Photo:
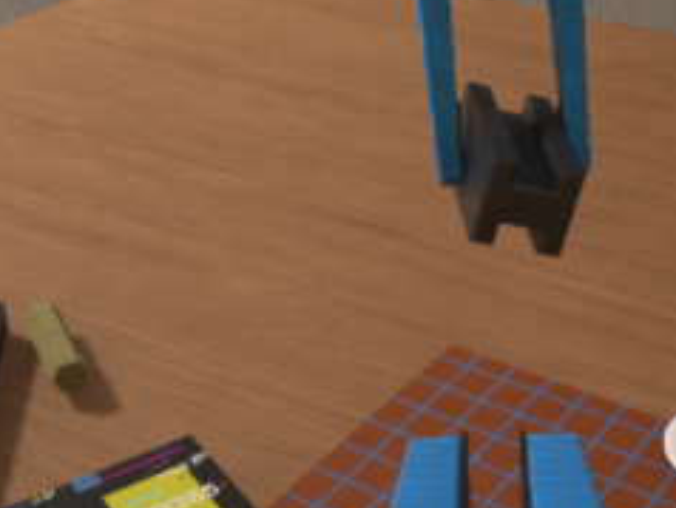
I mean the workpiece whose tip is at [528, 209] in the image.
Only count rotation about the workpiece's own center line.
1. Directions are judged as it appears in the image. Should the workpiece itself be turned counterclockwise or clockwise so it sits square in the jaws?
counterclockwise

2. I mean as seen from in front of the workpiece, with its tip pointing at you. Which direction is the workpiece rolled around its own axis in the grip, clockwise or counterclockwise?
clockwise

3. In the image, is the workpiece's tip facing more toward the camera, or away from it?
toward
